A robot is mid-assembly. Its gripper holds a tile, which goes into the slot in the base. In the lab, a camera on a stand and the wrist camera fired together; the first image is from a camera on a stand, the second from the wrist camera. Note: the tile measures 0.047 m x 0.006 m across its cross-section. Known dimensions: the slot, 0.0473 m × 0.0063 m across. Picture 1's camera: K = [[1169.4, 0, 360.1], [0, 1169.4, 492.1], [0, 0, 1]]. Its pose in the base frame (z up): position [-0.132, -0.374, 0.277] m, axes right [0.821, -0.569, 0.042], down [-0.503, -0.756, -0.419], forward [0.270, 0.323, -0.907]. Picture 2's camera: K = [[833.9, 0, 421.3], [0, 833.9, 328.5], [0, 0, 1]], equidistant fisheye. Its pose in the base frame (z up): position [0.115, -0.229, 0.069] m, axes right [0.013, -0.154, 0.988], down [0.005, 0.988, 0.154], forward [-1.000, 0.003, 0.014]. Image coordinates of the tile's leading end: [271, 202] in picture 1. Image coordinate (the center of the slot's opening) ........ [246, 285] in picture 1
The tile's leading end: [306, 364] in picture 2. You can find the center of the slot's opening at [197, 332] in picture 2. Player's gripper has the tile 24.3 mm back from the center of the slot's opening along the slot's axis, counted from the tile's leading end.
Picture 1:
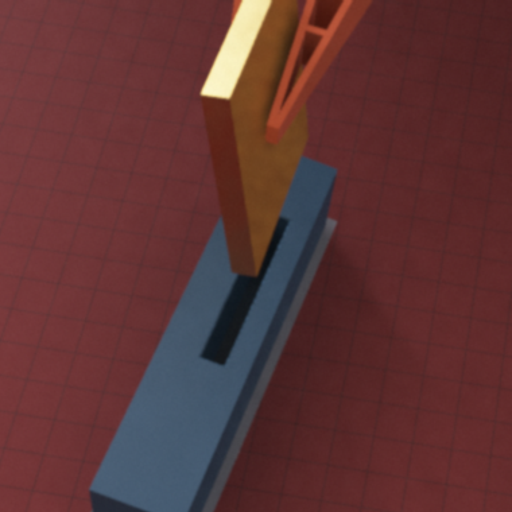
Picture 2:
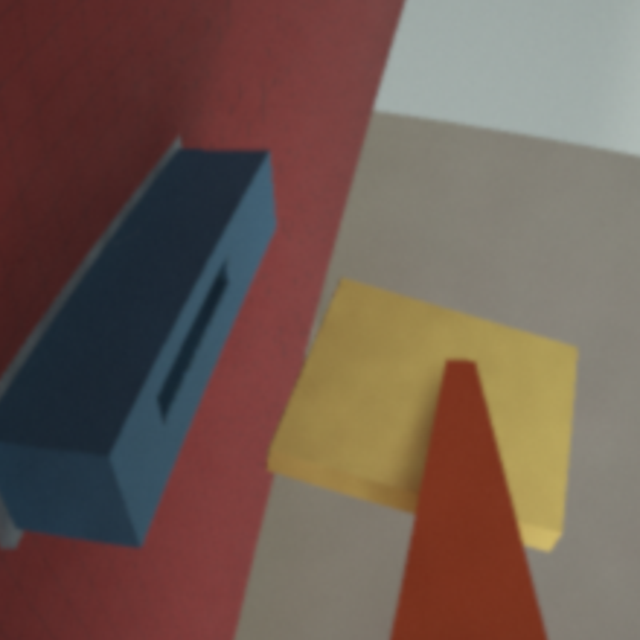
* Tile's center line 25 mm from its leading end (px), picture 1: [261, 119]
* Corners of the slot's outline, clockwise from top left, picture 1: [267, 211], [290, 219], [224, 365], [200, 356]
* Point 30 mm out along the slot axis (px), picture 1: [255, 215]
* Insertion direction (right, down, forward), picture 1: [-0.15, 0.38, 0.91]
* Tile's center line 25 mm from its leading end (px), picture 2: [435, 403]
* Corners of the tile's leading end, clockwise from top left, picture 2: [341, 277], [336, 298], [265, 469], [268, 448]
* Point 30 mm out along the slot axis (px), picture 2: [344, 341]
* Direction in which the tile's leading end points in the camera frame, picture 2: [-0.96, -0.28, 0.00]
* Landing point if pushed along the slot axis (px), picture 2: [183, 356]
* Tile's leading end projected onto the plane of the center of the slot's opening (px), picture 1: [263, 259]
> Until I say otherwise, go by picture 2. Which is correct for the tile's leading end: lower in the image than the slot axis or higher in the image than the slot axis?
Lower
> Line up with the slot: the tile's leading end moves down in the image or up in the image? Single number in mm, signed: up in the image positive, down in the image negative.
4.9
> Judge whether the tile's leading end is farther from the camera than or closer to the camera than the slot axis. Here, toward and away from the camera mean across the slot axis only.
Closer
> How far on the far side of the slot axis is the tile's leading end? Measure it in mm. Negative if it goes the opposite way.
-7.9
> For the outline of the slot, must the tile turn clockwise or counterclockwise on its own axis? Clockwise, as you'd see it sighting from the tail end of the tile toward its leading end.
Clockwise
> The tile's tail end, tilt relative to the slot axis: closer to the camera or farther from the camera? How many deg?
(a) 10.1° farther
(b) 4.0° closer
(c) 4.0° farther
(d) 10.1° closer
c
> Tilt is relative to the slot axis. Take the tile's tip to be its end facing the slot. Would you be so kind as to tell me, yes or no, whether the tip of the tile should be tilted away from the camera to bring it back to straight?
Yes
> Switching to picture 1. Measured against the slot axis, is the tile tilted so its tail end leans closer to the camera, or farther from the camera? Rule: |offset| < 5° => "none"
Farther
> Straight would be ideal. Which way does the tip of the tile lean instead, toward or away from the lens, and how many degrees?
Toward the lens, 8.1°
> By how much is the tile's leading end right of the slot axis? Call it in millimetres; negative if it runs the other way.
3.5
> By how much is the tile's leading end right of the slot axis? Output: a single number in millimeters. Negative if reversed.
3.5
